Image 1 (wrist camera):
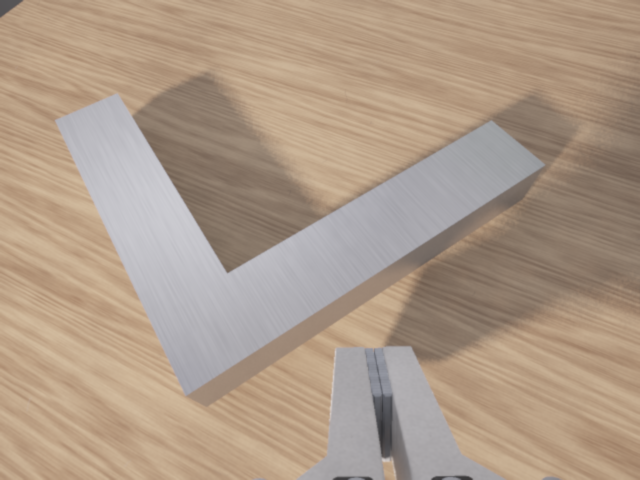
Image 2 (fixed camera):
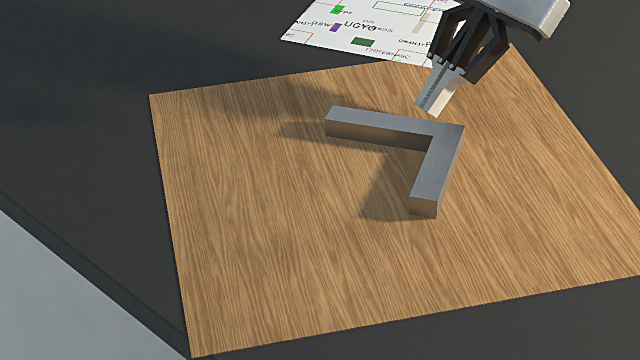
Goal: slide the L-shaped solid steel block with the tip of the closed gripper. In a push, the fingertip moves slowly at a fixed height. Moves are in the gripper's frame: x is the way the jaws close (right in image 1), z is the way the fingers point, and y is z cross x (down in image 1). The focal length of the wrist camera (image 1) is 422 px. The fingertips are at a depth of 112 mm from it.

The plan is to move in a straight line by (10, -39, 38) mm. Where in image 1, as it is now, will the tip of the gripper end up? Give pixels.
(391, 207)

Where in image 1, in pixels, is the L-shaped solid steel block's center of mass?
(265, 230)

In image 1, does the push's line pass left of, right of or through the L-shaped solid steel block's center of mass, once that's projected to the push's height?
Right of it

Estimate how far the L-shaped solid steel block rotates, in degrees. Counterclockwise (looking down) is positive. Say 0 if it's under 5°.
21
